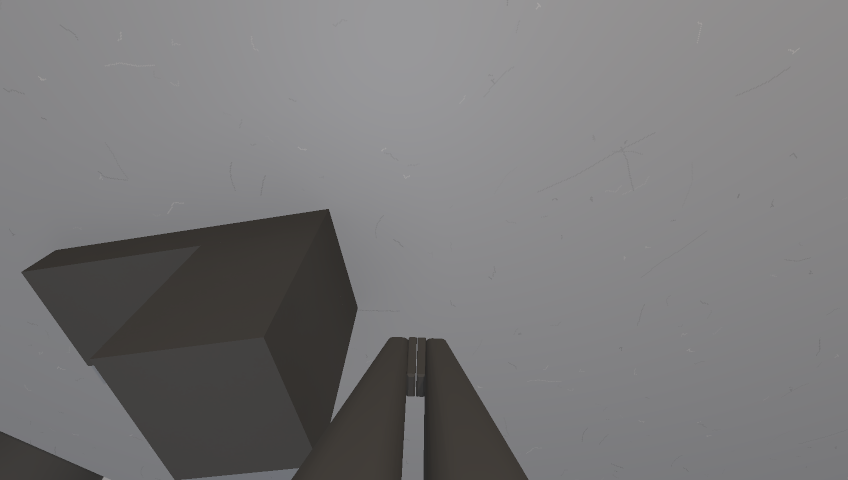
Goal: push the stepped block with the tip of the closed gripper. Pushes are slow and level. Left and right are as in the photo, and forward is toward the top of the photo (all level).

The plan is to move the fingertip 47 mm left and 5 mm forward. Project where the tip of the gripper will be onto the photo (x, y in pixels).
[242, 332]

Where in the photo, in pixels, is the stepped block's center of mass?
[228, 317]

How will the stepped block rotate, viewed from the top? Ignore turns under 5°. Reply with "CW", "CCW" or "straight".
CCW

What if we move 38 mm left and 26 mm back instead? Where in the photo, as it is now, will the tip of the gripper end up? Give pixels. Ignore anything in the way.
[292, 413]

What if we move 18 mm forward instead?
[416, 290]
